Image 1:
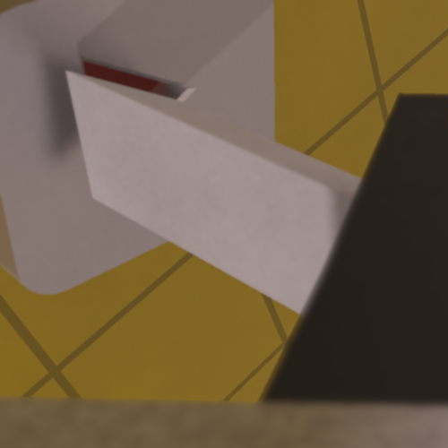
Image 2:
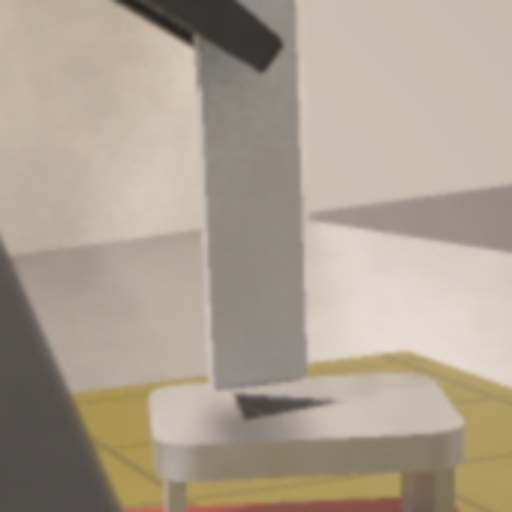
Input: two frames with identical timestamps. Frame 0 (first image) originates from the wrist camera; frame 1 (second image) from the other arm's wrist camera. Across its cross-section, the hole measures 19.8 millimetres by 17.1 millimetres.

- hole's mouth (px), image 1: (127, 113)
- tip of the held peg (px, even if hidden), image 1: (111, 122)
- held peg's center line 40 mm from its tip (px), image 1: (304, 214)
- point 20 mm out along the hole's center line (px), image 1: (216, 166)
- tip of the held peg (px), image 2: (243, 384)
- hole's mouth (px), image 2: (274, 404)
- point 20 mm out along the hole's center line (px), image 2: (272, 290)
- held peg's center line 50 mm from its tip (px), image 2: (231, 90)
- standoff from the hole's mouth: 3.5 mm
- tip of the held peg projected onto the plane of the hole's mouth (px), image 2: (243, 404)
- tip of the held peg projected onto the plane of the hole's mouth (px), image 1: (96, 113)
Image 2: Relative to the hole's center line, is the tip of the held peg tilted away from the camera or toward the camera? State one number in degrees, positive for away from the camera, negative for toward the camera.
-6.5
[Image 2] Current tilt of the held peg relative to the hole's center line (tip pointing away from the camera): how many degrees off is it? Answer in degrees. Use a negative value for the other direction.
-6.5
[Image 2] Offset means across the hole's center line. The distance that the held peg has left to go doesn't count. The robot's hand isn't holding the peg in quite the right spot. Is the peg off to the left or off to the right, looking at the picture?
It's off to the left.
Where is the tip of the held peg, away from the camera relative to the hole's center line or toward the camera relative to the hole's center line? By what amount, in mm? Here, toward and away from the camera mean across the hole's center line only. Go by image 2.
away, 1.4 mm
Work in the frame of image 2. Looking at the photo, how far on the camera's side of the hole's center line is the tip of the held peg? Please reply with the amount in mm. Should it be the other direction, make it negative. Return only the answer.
-1.4
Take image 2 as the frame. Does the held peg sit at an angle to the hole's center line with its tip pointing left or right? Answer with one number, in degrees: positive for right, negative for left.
+1.1
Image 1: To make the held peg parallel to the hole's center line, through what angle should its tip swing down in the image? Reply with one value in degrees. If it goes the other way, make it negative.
-4.1
